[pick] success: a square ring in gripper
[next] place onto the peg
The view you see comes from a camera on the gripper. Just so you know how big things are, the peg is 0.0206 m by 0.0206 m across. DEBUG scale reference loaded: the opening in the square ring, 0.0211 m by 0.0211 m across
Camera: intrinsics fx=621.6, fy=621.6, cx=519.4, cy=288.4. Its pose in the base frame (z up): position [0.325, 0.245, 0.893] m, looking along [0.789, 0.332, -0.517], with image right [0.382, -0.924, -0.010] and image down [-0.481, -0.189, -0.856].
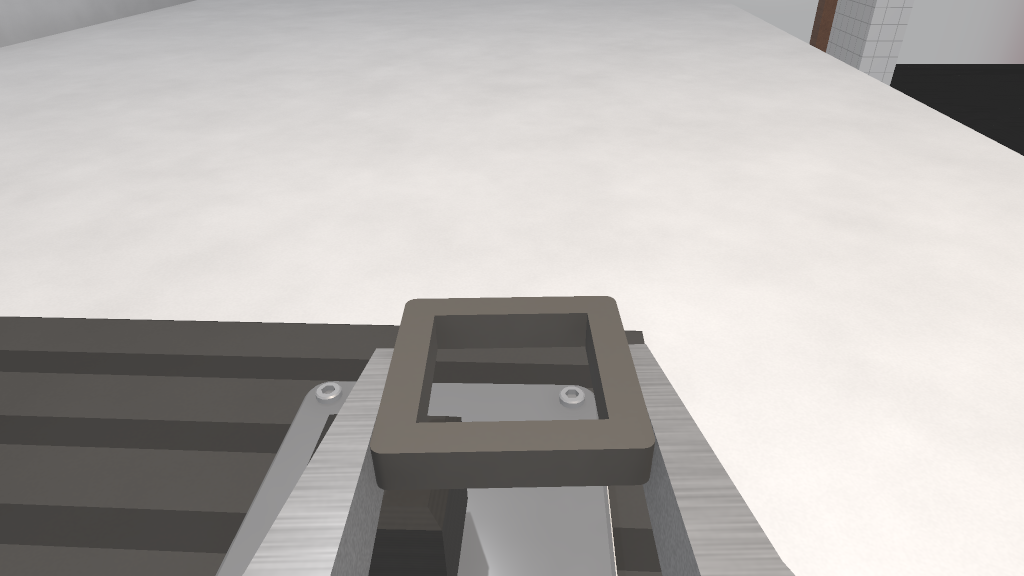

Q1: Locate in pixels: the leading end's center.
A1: (512, 397)
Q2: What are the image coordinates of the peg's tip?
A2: (377, 456)
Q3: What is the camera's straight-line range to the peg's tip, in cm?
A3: 9.2 cm
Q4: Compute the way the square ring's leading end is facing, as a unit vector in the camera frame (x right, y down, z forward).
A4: [0.01, 0.86, 0.52]
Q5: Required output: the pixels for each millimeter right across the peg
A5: 7.4
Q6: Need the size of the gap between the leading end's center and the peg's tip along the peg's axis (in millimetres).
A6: 11.2
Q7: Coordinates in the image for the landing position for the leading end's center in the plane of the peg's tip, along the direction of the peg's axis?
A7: (513, 459)
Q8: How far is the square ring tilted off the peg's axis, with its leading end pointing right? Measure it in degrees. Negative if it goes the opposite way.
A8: 0
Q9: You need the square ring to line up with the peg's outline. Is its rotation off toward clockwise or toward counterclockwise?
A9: It's off toward counterclockwise.
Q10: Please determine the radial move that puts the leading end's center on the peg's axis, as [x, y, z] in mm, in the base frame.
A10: [-6.5, 17.7, 0.0]
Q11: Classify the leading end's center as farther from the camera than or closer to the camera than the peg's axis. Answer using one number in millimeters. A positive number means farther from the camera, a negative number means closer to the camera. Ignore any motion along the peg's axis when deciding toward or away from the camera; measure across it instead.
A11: -4.0
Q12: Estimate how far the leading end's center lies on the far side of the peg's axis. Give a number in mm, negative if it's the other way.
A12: -4.0
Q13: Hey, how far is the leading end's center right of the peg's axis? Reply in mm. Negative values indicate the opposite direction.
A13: 18.4
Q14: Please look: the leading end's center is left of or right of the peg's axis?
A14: Right
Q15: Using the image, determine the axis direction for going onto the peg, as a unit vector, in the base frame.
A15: [0.00, 0.00, -1.00]
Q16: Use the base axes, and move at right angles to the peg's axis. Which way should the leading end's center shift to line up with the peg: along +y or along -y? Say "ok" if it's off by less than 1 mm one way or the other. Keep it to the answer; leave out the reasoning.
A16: +y
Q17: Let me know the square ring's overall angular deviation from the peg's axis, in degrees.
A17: 0
